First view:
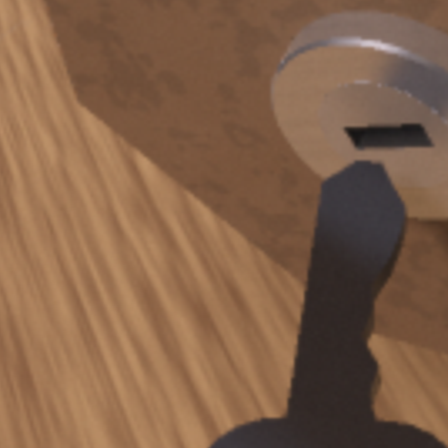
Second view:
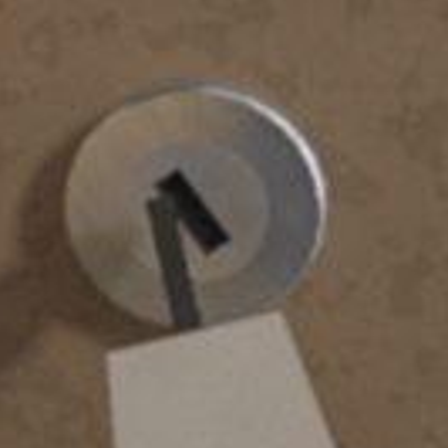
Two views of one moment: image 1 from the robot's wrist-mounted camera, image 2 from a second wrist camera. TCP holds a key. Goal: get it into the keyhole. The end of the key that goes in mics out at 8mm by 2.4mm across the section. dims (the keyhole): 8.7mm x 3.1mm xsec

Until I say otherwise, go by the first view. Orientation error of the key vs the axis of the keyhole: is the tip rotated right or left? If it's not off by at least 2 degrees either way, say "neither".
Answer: Left
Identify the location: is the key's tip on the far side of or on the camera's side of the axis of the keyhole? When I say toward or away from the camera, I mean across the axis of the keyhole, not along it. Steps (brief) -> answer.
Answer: The first view: tip at (369, 170), keyhole at (388, 136)
The second view: tip at (162, 214), keyhole at (192, 211)
Let g be the gap along the axis, d the offset away from the first view's camera, and s the offset to the right in the first view
s ≈ -0.2 mm
In the first view it looks 3.7 mm out along the axis: 0.8 g + 0.6 d = 3.7
In the second view it looks -2.6 mm across the axis (right is positive): -1.0 d + 0.08 s = -2.6
Solving: g = 2.7 mm, d = 2.6 mm
Answer: Far side
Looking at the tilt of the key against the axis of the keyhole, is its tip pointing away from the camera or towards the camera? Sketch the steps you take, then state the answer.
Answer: If it were straight, the key would be seen about 55° from end-on
It's seen about 42° from end-on
Its tail end leans 55 - 42 = 13° towards the camera, so its tip points away from the camera
Answer: Away
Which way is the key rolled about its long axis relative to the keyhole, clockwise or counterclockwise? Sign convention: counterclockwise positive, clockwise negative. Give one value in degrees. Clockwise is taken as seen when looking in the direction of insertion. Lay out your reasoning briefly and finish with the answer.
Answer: Across its tip, its midline runs from (356, 170) to (381, 171)
Matched to the keyhole, that would run from (357, 174) to (380, 167)
So it's rolled about 23° clockwise
Answer: -23
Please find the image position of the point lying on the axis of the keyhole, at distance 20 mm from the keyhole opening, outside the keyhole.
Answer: (307, 303)
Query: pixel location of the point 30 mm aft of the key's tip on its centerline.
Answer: (337, 419)
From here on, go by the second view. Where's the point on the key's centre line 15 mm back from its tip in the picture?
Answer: (185, 307)
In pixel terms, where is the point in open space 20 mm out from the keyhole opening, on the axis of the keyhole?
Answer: (175, 286)
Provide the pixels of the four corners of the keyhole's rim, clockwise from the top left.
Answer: (151, 184), (178, 166), (233, 239), (205, 256)
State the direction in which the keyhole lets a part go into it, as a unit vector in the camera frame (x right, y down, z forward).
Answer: [0.28, -0.33, 0.90]
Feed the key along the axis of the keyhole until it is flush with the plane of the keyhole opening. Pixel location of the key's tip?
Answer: (165, 205)
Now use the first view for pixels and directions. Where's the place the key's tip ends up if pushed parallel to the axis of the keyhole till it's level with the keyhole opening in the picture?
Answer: (379, 150)
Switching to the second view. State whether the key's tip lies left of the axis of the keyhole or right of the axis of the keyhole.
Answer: Left
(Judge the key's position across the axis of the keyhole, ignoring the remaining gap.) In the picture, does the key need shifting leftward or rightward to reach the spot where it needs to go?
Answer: It needs shifting rightward.
